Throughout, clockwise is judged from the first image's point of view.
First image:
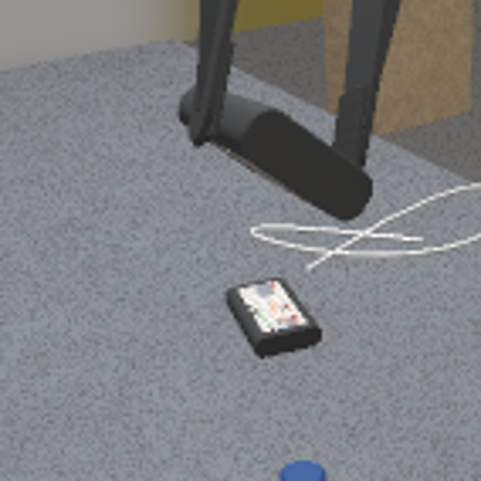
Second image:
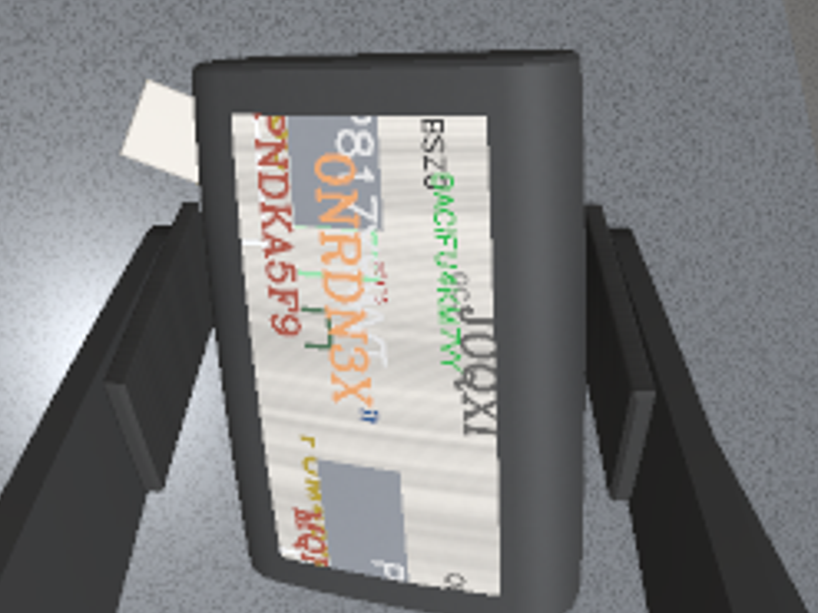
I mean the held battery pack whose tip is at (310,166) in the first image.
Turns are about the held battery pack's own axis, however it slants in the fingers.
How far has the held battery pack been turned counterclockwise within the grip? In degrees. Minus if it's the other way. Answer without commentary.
-17
